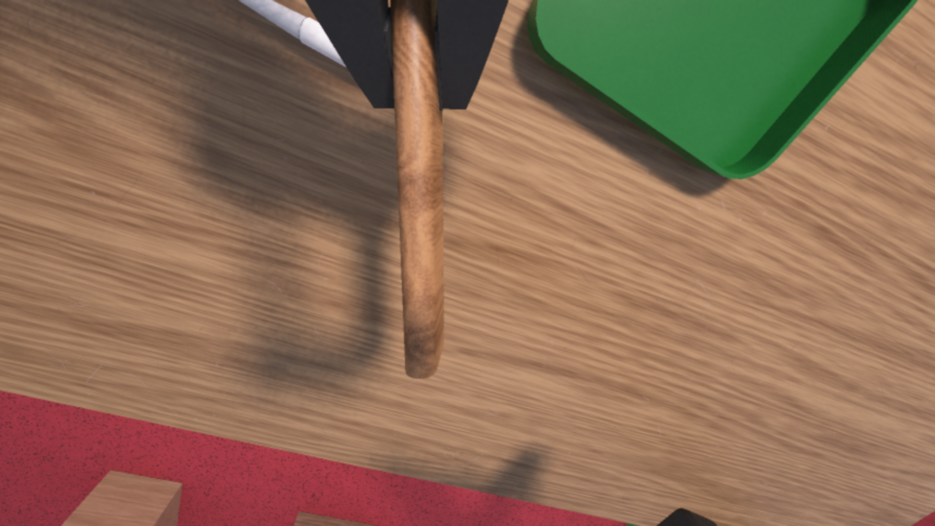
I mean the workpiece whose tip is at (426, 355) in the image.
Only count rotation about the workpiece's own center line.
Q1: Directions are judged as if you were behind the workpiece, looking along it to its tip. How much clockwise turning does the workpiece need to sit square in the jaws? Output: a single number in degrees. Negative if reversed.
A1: -4.1
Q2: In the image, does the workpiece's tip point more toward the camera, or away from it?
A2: away
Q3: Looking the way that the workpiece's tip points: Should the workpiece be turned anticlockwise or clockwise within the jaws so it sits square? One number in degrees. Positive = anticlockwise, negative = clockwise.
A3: +4.1
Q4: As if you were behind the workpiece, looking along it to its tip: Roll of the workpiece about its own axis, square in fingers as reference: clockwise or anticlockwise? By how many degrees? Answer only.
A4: clockwise, 4.1°
